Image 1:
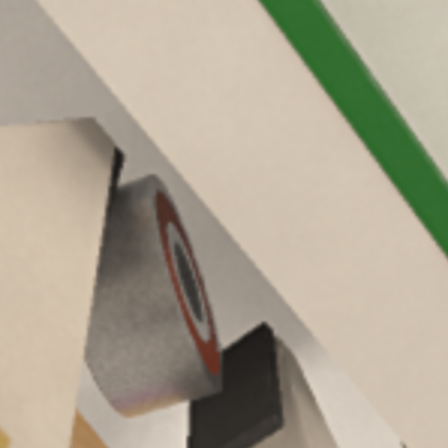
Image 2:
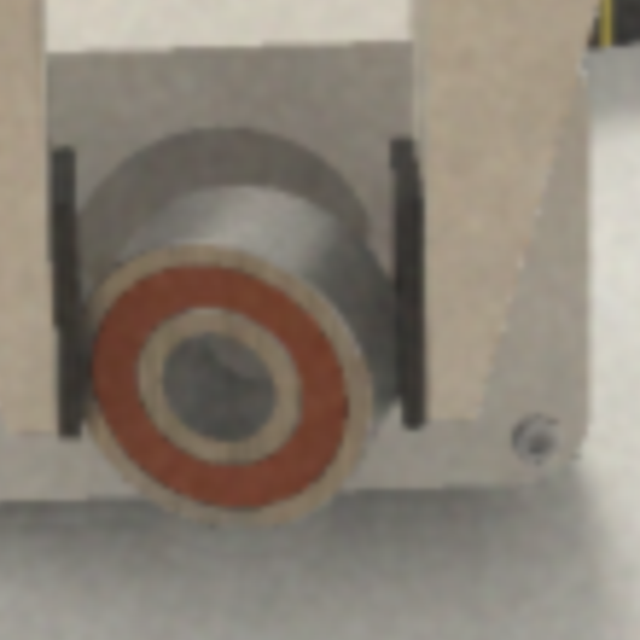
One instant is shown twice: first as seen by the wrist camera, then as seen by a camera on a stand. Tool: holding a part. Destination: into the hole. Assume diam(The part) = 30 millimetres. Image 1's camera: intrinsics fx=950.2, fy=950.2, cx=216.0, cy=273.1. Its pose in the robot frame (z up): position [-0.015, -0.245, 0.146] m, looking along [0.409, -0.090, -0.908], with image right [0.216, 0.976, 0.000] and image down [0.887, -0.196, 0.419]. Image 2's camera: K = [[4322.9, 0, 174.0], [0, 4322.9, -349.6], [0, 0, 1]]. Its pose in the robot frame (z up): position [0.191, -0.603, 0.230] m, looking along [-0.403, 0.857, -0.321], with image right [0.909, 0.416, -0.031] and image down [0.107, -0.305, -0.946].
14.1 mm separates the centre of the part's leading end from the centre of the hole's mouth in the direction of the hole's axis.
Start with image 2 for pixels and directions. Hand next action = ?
Swing the part's rear end 19 deg right, pivoting on its leading end. Shift the part 3.2 mm left. Then push it straight in.
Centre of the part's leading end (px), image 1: (188, 282)
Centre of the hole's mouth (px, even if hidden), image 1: (260, 201)
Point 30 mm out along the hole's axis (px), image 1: (82, 328)
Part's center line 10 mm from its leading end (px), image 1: (118, 304)
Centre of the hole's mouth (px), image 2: (223, 267)
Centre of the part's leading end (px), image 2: (258, 328)
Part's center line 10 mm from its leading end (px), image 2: (227, 374)
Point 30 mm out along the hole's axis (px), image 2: (230, 414)
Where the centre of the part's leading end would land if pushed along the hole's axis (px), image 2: (254, 261)
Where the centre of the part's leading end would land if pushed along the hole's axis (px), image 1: (275, 221)
